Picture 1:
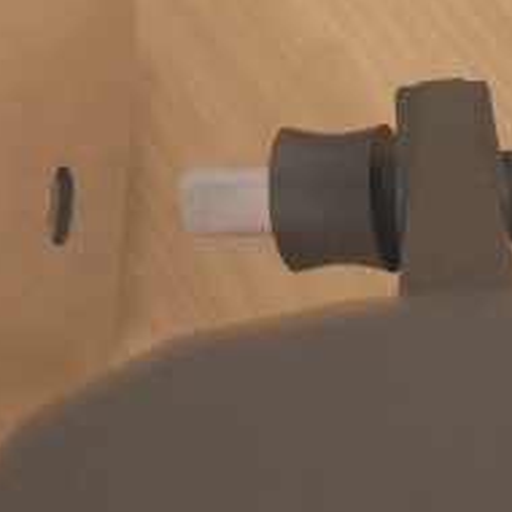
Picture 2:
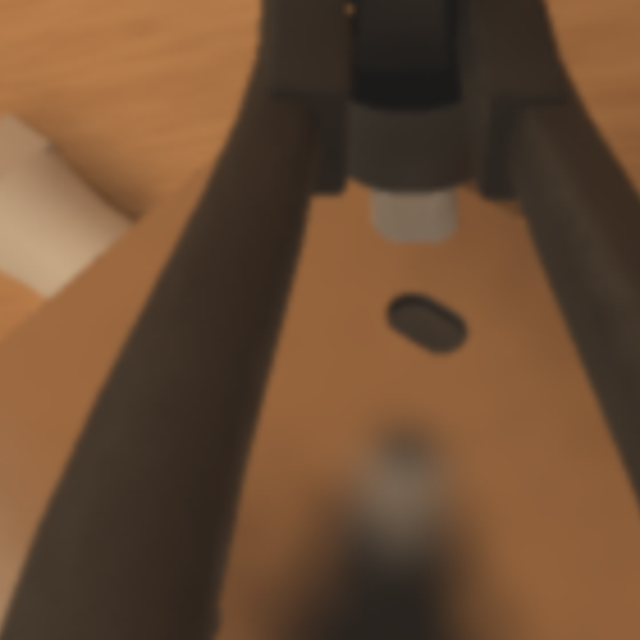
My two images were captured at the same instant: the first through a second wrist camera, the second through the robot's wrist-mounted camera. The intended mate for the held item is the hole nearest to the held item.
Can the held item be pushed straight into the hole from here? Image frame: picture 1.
No. Swing the held item's back end 8° further from the camera, pivoting on its tip. Turn it 33° clockwise, as seen from its back end. Shift the held item 3.0 mm further from the camera. Then slide it straight in.
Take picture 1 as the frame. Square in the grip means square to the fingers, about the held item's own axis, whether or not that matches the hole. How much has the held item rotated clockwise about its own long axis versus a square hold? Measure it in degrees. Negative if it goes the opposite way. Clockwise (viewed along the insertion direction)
4
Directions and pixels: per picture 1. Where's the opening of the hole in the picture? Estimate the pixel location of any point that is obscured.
(61, 206)
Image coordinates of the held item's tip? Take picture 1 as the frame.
(192, 200)
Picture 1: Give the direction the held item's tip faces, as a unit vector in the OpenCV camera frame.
[-0.94, 0.07, 0.33]
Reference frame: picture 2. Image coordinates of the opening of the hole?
(426, 322)
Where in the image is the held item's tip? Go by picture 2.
(415, 221)
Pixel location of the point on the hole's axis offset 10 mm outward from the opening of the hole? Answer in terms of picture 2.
(429, 261)
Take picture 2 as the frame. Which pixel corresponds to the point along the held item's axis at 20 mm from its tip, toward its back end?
(408, 99)
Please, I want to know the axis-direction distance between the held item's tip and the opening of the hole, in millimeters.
18.9
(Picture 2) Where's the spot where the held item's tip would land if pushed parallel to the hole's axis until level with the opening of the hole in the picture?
(411, 339)
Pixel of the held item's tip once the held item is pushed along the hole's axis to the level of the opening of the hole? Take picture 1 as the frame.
(51, 202)
